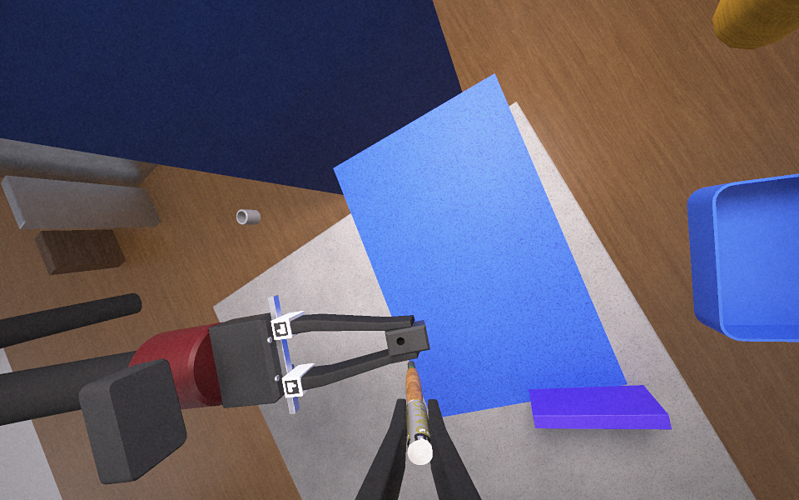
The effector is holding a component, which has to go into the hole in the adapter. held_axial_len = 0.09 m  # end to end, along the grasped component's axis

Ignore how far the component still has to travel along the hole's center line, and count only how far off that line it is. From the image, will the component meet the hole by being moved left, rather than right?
Yes
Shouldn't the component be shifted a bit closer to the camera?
Yes
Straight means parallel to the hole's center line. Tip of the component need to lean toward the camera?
No
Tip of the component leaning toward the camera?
Yes
